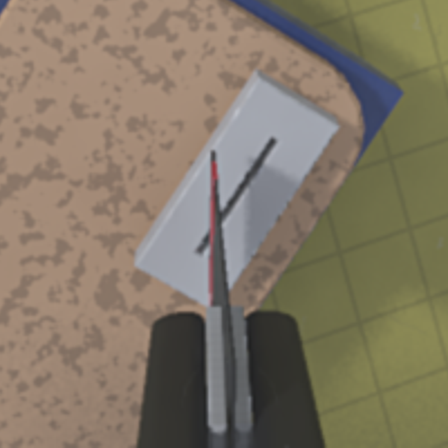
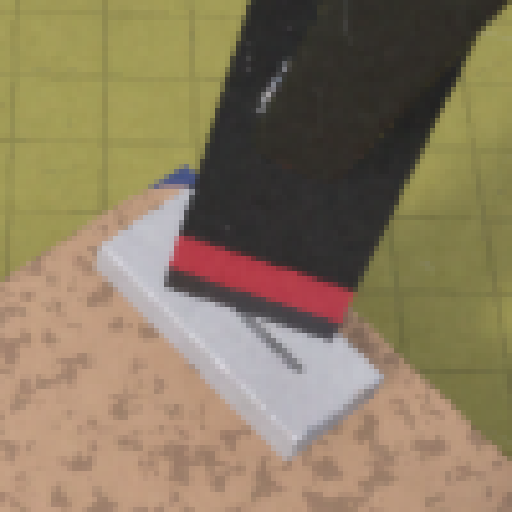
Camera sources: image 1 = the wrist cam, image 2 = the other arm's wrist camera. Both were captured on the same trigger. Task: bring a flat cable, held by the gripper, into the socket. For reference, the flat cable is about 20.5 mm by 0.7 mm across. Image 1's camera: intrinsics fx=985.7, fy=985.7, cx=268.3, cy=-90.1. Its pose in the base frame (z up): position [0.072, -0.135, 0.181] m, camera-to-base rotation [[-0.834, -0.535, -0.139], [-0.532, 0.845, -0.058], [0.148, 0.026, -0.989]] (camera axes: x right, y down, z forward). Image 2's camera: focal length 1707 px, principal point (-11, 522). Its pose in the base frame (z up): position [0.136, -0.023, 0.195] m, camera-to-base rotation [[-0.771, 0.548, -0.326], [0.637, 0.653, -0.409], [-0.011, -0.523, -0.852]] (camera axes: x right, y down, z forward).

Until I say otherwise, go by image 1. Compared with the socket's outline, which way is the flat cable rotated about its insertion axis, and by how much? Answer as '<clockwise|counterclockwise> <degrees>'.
counterclockwise 32

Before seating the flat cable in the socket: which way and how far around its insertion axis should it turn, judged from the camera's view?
clockwise 32°

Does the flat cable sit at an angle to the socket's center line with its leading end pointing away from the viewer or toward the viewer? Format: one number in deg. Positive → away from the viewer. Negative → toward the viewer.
-1

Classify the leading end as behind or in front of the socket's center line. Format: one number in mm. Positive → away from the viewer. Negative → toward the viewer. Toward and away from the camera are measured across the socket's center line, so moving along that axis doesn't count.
+0.4

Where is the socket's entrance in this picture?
(236, 197)

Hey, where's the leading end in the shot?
(211, 217)

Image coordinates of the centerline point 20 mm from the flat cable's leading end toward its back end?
(217, 289)

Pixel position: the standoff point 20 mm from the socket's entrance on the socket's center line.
(245, 260)

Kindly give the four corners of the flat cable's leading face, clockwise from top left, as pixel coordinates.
(210, 152), (215, 152), (212, 282), (208, 282)

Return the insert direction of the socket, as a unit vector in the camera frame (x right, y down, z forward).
[-0.08, -0.12, 0.99]

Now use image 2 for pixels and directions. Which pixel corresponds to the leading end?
(247, 311)

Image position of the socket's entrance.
(240, 308)

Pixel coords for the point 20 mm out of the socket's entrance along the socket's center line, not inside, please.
(276, 207)

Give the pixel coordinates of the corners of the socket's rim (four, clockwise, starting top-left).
(178, 252), (185, 247), (305, 365), (297, 371)

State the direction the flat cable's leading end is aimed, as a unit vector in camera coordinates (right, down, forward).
[-0.08, 0.45, 0.89]

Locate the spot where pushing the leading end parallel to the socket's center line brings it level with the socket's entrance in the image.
(238, 336)

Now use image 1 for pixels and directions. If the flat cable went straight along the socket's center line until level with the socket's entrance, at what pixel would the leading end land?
(210, 202)
